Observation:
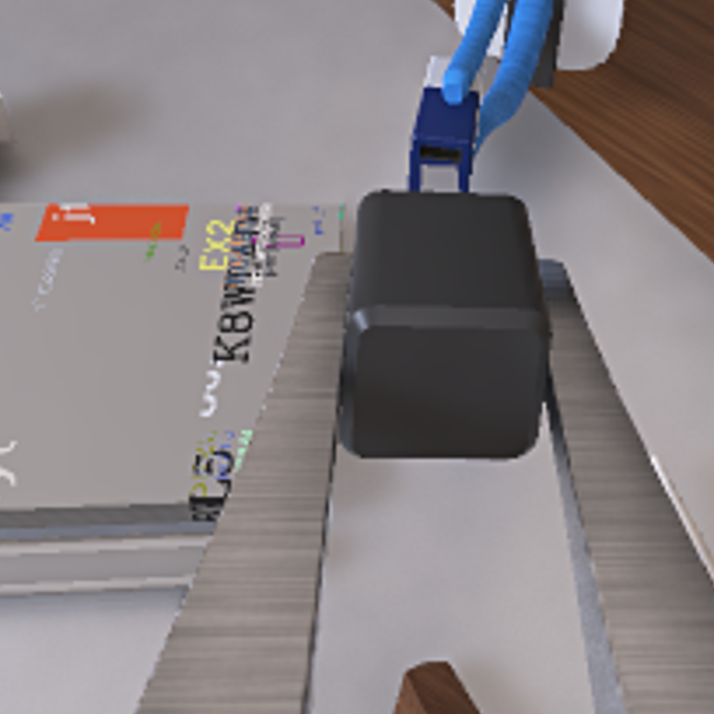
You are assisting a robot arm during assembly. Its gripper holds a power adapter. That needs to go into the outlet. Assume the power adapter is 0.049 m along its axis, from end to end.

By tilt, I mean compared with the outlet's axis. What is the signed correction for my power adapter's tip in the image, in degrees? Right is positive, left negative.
7°
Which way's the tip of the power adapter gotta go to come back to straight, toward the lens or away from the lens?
Toward
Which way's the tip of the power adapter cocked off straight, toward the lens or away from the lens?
Away
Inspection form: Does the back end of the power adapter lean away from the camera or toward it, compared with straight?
The back end leans 7° toward the camera.
